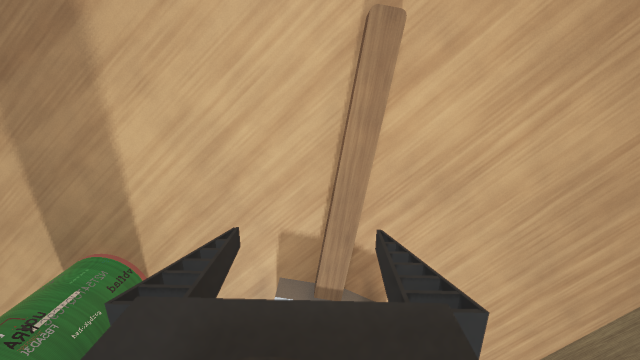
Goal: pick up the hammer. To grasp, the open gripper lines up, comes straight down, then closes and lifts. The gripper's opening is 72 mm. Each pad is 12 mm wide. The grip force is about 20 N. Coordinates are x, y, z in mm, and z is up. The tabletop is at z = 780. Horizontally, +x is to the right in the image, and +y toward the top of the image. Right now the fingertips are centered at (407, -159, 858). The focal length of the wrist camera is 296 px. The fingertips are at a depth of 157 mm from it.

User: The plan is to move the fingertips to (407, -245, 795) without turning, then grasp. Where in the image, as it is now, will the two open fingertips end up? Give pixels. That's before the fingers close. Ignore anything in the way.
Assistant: (270, 292) and (358, 294)

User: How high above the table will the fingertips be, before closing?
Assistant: 15 mm

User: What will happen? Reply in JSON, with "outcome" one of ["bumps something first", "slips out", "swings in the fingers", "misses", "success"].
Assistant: {"outcome": "success"}

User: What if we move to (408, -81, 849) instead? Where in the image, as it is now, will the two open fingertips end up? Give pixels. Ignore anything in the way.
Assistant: (235, 82) and (386, 83)

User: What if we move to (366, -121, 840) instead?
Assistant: (169, 158) and (299, 160)

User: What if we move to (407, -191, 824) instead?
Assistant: (258, 254) and (365, 256)

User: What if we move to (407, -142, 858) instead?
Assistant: (237, 207) and (377, 209)

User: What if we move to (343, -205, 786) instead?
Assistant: (192, 243) and (280, 244)

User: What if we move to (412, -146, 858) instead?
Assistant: (247, 215) and (387, 217)

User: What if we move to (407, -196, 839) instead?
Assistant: (253, 274) and (367, 277)

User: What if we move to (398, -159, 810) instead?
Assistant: (247, 202) and (352, 204)
